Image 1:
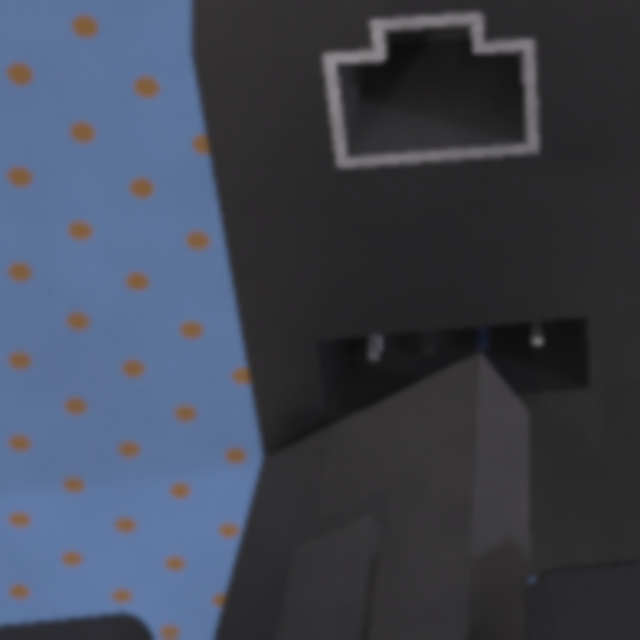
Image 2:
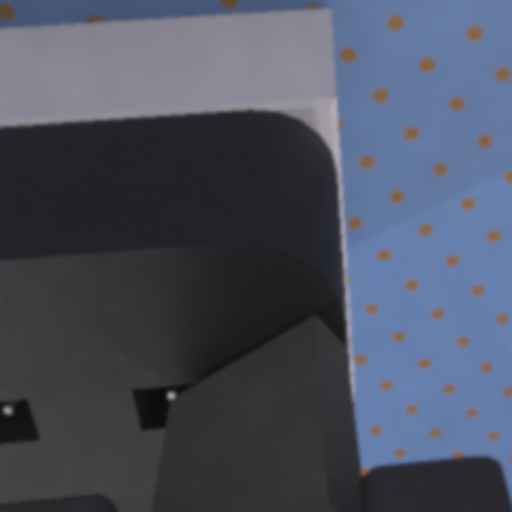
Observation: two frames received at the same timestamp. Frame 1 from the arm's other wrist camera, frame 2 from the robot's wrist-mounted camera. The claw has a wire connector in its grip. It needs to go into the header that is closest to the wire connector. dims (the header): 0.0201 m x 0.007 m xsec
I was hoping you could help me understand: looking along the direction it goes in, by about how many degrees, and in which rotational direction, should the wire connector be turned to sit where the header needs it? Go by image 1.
29° clockwise
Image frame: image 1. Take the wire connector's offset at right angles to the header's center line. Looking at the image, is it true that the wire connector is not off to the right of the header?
Yes
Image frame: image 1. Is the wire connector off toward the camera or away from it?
away
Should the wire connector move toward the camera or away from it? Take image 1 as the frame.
toward
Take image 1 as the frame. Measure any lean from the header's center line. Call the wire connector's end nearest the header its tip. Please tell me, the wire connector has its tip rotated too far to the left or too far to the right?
Too far to the right.
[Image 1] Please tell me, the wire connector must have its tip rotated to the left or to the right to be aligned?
To the left.
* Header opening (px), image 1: [456, 365]
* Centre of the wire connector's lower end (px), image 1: [394, 432]
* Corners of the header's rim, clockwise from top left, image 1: [316, 340], [587, 316], [589, 388], [326, 412]
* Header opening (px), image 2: [222, 402]
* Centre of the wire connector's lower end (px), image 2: [259, 372]
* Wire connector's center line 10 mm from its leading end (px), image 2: [256, 462]
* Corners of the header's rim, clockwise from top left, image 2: [131, 389], [304, 373], [308, 414], [141, 431]
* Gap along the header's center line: 1 mm
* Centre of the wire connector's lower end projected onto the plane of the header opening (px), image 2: [260, 366]
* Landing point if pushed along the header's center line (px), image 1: [394, 423]
